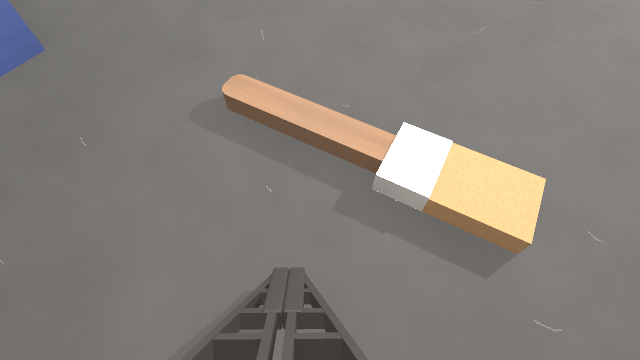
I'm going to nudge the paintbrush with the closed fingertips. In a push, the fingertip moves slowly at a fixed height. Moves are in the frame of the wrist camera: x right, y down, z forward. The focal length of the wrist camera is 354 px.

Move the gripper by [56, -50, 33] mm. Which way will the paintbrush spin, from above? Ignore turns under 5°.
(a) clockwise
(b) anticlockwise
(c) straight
b
